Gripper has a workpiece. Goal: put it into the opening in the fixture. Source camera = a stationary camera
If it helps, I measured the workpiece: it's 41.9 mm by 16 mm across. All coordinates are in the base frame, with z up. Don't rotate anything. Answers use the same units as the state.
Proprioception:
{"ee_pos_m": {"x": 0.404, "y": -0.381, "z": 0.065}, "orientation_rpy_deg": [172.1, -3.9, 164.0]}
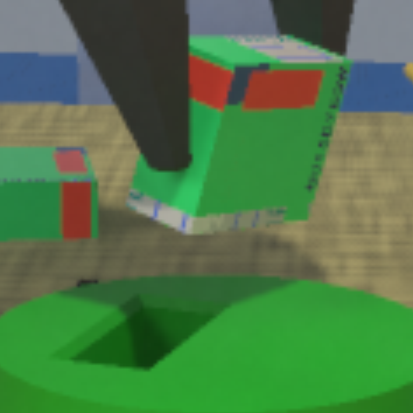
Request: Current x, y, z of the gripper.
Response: {"x": 0.404, "y": -0.381, "z": 0.065}
